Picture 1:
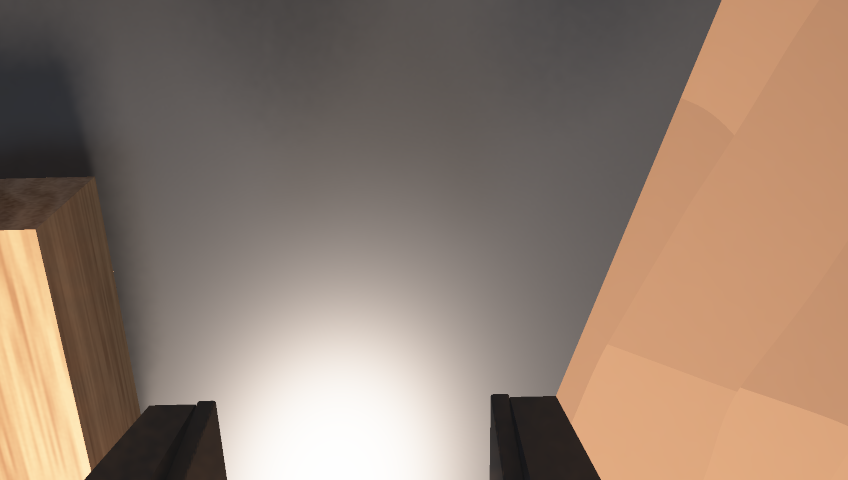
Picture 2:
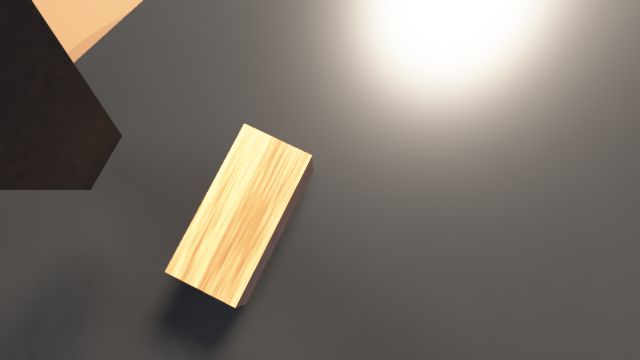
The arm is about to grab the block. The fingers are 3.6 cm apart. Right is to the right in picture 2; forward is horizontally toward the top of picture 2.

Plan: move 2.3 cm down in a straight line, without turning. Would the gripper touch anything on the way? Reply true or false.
false
